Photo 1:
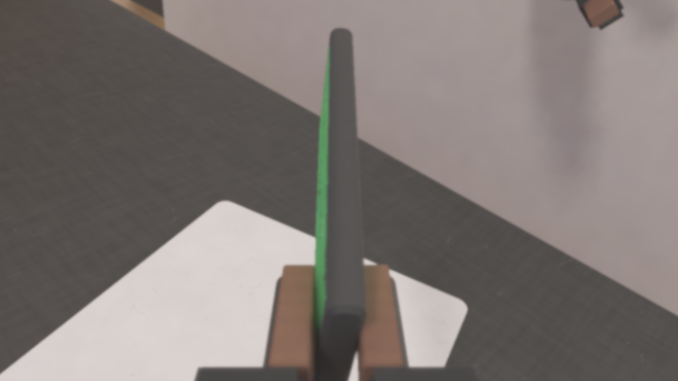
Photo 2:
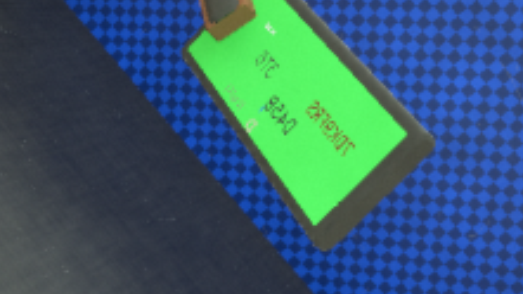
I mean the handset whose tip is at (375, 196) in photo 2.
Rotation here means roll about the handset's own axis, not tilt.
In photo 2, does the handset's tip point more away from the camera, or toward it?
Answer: toward
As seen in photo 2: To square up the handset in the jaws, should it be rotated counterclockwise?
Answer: no
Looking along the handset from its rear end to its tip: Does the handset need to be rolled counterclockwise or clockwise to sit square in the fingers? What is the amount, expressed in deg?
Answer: counterclockwise, 6.6 degrees
